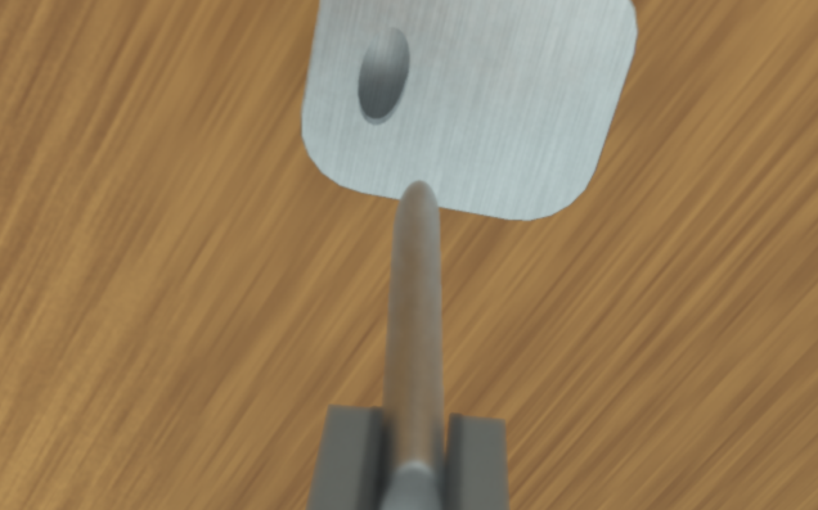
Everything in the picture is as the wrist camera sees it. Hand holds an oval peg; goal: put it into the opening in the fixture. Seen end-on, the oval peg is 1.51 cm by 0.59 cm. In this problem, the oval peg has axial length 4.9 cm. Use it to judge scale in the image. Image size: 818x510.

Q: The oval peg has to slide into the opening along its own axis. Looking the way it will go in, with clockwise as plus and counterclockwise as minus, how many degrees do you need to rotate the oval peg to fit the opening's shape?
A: +9°
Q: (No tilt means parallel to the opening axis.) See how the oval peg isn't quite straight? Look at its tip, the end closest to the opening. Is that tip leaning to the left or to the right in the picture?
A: Right
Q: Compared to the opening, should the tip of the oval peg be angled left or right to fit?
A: Left.
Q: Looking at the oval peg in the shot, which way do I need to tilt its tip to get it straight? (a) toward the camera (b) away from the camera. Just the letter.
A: b
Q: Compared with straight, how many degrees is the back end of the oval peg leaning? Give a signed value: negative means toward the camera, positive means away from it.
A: +3°
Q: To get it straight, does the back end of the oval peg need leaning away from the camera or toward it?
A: Toward the camera
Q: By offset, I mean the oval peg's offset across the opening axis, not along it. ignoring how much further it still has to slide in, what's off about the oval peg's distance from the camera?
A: it's too far
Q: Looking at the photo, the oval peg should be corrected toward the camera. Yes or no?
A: Yes
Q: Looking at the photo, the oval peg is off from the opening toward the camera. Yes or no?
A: No
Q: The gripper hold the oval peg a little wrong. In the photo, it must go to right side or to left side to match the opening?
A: Left side
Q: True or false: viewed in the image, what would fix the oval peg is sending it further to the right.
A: False
